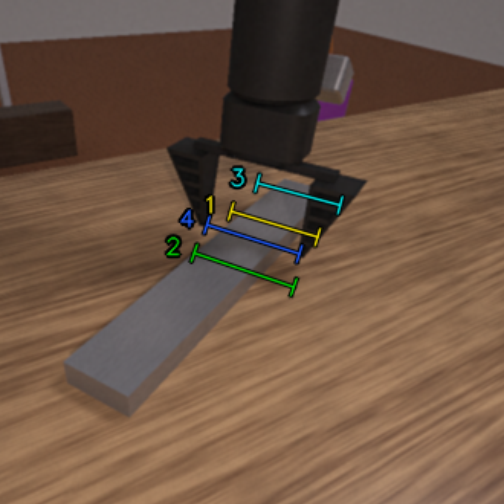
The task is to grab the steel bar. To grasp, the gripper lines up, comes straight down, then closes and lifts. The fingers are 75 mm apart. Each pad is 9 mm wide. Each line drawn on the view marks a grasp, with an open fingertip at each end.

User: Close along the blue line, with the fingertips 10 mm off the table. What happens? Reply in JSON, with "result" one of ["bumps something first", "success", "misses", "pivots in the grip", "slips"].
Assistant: {"result": "pivots in the grip"}
